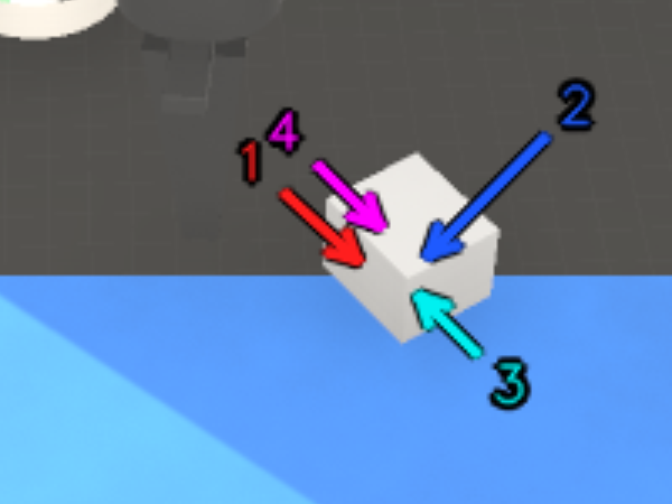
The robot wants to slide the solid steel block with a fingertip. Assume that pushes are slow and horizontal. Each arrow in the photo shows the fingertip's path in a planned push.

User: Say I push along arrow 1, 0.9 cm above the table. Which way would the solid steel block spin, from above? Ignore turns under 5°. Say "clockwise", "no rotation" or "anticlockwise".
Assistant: anticlockwise
